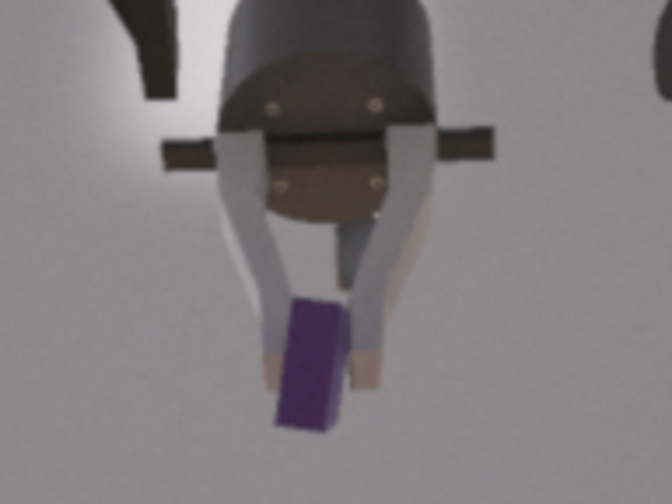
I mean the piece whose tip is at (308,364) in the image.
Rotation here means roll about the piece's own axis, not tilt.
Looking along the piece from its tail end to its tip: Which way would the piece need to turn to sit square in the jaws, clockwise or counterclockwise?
Clockwise

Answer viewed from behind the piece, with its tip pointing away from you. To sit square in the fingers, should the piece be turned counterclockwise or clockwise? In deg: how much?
Clockwise, 9.3°

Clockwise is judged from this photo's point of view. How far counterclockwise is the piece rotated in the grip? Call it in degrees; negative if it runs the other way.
-9.3
